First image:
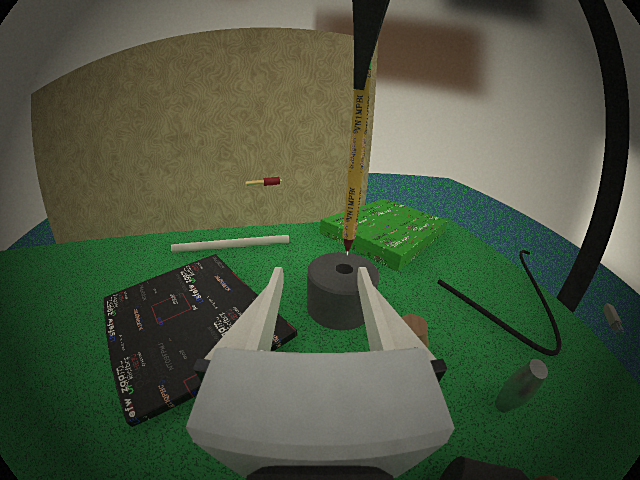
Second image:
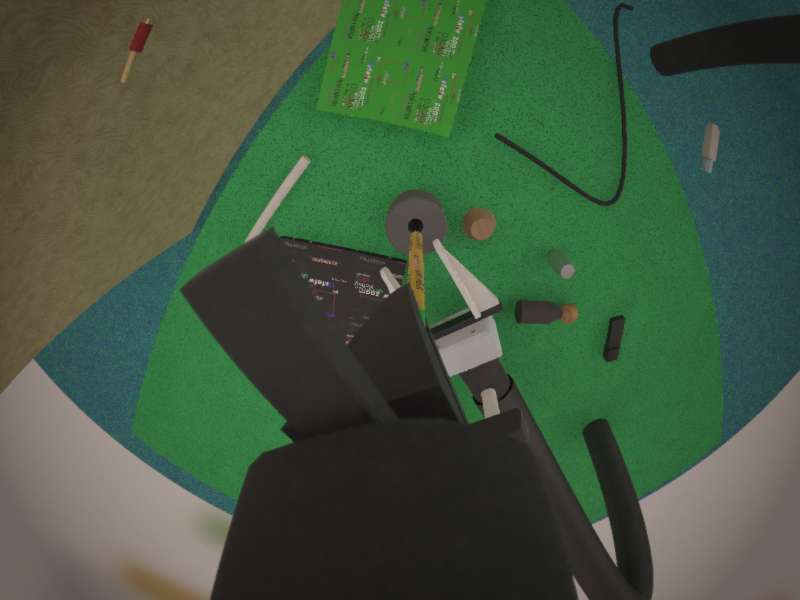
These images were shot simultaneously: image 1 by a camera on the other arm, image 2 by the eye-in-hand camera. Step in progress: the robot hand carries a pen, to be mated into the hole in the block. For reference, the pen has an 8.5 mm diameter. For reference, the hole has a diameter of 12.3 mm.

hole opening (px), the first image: (344,268)
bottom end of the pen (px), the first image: (346,255)
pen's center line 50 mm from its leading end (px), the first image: (354,179)
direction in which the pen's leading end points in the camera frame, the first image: [-0.05, 0.89, 0.46]
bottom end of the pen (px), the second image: (416,230)
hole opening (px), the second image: (415,226)
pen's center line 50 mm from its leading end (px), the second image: (416,257)
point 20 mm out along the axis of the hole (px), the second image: (415,234)
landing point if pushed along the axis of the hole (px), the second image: (416,226)
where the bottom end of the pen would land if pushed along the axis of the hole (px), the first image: (345,268)

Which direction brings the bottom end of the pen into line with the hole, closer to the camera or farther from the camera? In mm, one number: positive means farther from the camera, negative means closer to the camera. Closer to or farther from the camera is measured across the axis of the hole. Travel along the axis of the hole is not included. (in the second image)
0
